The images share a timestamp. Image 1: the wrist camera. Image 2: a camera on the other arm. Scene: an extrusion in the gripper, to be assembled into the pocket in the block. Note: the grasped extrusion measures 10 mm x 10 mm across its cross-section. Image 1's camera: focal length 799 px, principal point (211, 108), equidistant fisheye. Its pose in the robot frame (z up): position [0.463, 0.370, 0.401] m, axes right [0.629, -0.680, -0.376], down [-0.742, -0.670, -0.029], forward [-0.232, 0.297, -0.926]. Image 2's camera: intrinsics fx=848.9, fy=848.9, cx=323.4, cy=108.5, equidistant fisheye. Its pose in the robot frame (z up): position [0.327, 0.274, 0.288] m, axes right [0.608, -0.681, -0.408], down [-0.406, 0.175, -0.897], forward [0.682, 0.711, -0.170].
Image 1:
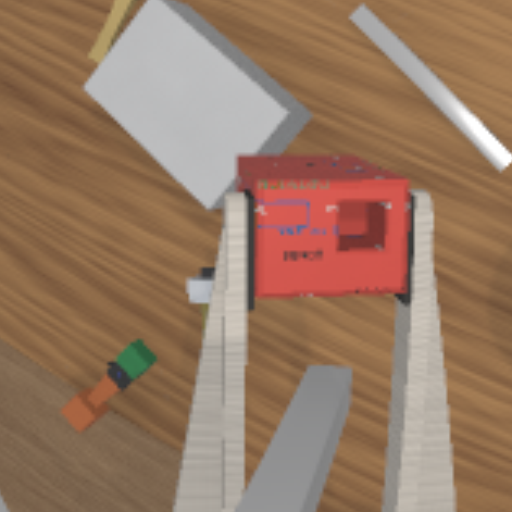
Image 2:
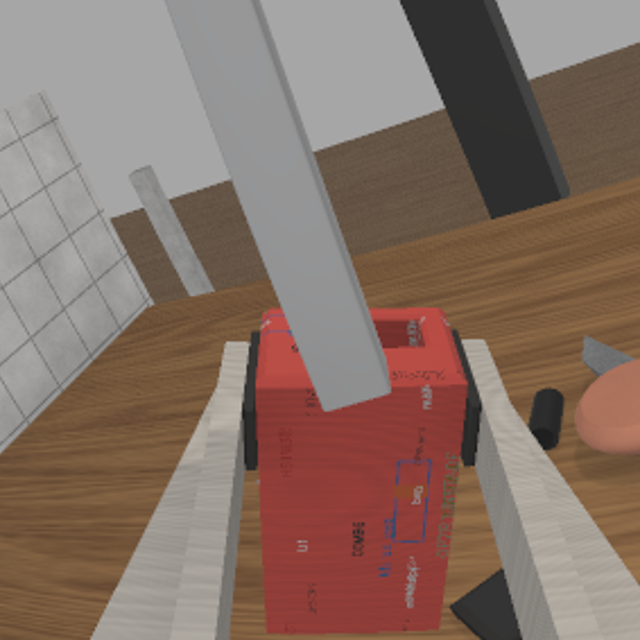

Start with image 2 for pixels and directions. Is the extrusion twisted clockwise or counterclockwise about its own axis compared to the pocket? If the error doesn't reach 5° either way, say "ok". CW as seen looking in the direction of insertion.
ok

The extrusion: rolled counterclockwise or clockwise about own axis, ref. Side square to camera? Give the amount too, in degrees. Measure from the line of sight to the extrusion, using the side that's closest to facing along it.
8° clockwise

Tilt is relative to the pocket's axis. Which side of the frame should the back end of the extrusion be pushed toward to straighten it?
Right

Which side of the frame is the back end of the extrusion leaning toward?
Left

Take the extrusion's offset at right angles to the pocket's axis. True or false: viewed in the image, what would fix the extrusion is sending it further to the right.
True

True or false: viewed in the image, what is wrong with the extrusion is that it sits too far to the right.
False

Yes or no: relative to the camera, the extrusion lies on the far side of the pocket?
No

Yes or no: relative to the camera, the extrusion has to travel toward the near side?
No
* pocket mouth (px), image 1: (363, 226)
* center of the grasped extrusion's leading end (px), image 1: (329, 386)
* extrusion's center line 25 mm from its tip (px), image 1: (310, 432)
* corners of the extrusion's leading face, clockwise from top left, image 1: (308, 364), (352, 367), (350, 407), (306, 404)
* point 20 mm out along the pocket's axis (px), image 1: (384, 244)
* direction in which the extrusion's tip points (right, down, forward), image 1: [0.28, -0.04, 0.96]
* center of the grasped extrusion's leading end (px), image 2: (355, 383)
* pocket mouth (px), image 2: (392, 330)
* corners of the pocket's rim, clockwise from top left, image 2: (360, 316), (418, 315), (426, 344), (364, 346)
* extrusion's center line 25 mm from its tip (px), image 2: (299, 234)
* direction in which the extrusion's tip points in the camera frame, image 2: [0.31, 0.92, 0.25]
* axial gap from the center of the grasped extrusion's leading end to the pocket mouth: 10.6 mm
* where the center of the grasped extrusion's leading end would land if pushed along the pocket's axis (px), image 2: (353, 441)
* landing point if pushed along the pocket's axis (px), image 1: (321, 369)

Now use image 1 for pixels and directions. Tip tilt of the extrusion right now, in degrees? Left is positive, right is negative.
-19°

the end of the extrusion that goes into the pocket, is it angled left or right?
right
